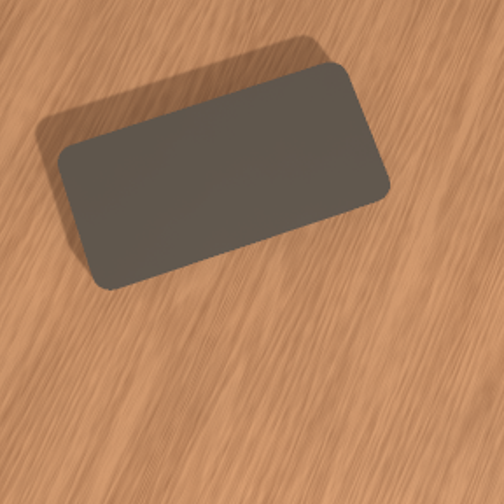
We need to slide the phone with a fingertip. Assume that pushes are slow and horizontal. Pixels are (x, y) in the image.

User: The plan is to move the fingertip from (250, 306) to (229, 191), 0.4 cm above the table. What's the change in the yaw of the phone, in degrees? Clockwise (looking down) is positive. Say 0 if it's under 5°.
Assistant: 0
